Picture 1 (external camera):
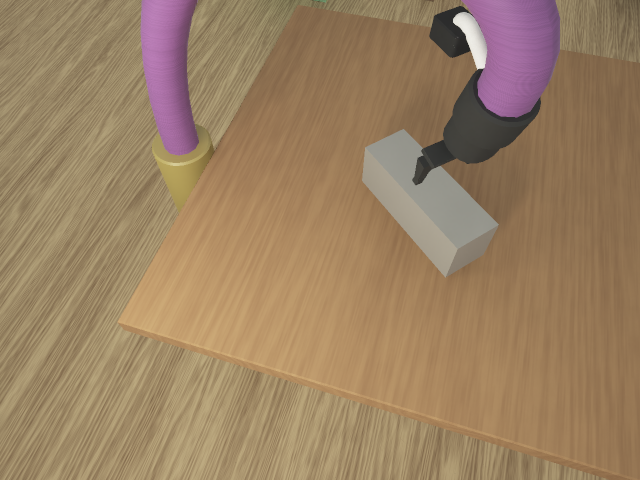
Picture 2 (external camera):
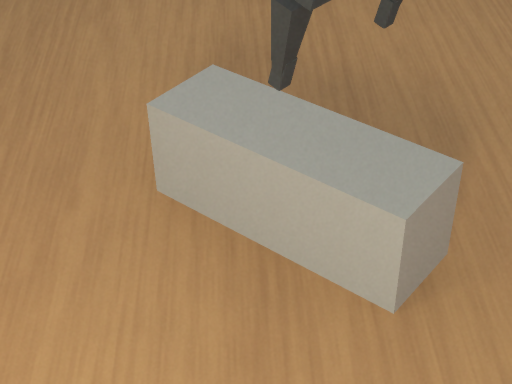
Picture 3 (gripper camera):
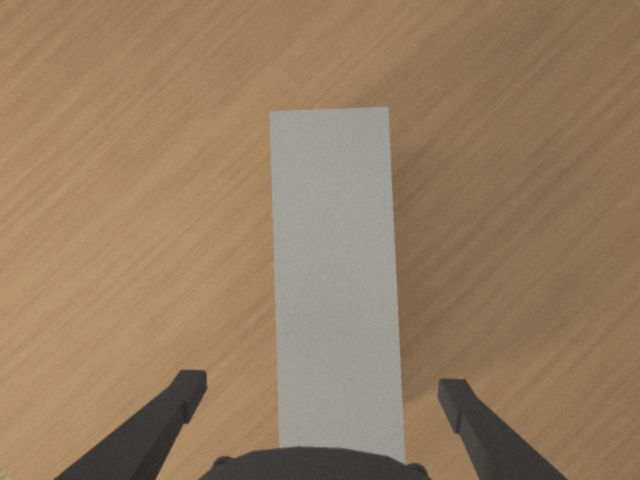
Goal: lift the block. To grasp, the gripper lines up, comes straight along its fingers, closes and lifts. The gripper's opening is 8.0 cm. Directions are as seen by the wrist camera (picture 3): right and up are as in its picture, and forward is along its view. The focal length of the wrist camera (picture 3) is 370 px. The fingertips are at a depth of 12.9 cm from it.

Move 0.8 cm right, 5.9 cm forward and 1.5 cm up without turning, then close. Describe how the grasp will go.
The fingers miss it, and close on air.

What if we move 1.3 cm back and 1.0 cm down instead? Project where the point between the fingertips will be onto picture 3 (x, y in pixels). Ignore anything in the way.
(322, 433)

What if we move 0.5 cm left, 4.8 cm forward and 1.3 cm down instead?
(310, 372)
